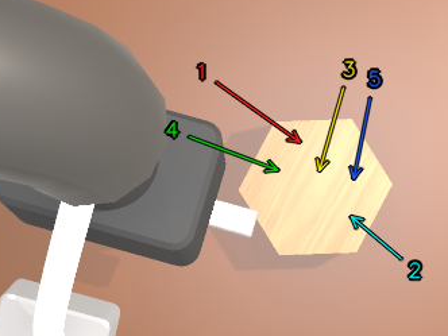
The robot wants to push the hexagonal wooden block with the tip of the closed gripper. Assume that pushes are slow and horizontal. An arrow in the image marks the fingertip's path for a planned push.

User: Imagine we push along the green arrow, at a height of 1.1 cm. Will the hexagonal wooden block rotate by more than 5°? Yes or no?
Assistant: No
